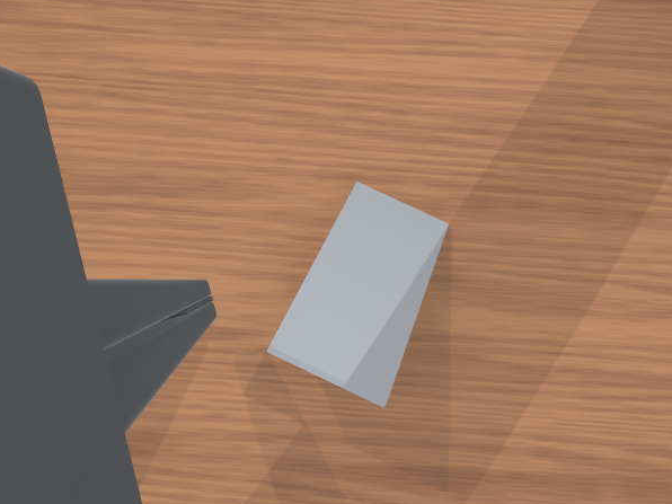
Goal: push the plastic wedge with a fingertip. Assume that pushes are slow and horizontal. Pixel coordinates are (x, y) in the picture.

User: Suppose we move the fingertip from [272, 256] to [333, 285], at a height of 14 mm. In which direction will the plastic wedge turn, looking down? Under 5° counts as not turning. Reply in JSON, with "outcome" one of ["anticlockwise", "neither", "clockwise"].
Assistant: {"outcome": "neither"}
